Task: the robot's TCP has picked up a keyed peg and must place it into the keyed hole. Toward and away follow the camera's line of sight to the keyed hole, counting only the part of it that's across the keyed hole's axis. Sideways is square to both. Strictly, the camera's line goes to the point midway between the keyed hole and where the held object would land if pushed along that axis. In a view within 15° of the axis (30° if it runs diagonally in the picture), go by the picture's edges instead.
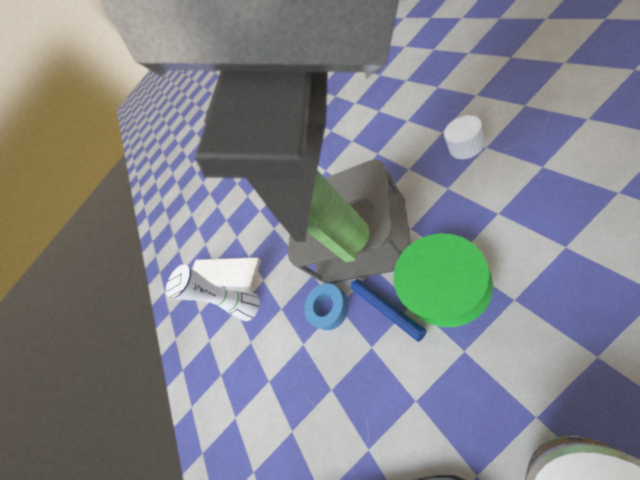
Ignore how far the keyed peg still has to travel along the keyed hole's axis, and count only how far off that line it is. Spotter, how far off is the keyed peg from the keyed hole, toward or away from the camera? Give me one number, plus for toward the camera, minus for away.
+19 mm
